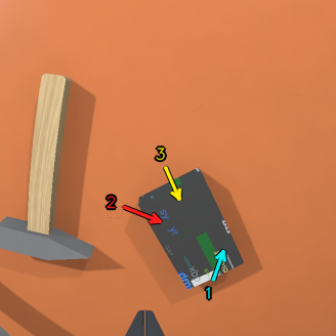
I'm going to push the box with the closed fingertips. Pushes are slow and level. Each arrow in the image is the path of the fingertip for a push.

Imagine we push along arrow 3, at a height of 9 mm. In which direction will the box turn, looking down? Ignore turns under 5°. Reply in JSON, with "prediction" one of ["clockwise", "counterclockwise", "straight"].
{"prediction": "straight"}
